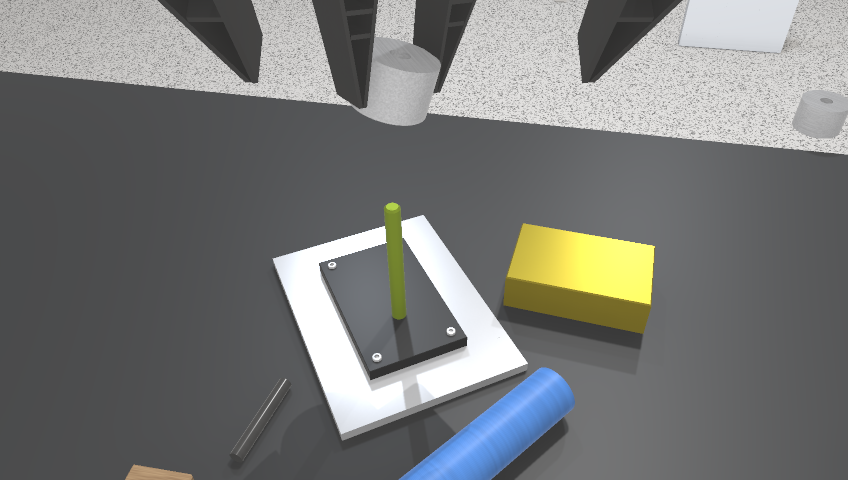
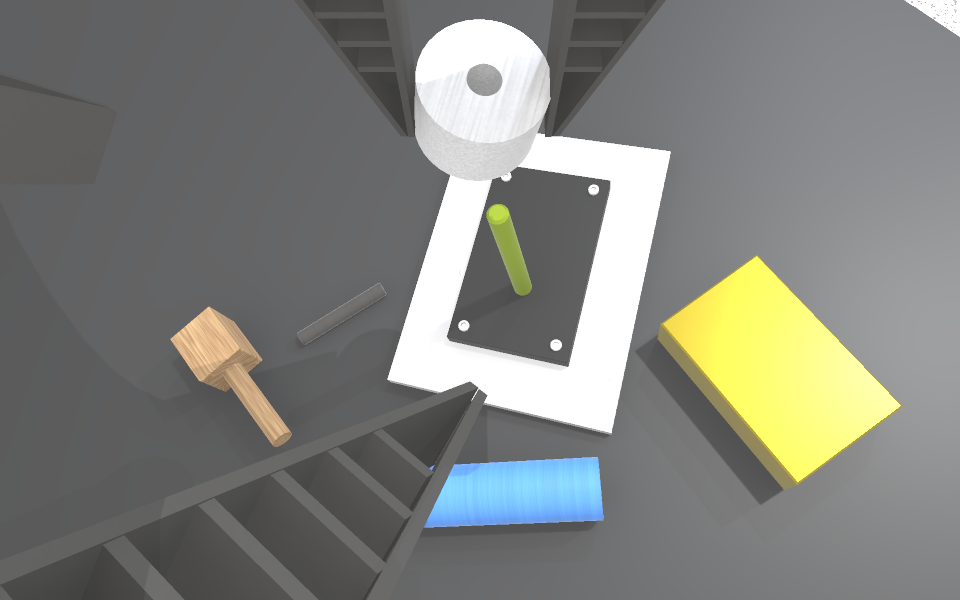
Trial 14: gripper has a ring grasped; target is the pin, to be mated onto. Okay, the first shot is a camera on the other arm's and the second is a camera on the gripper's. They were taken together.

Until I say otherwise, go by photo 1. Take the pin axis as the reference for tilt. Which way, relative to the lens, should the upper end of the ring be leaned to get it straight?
Toward the lens

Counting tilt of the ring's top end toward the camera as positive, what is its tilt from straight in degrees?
-5°

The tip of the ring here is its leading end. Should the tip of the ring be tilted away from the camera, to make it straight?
Yes

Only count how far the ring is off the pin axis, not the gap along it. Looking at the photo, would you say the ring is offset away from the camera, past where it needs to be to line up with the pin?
Yes

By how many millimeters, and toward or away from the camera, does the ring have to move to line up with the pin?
1.9 mm toward the camera.

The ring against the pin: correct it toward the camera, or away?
toward the camera

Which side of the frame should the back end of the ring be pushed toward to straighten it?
Left

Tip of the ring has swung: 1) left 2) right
1
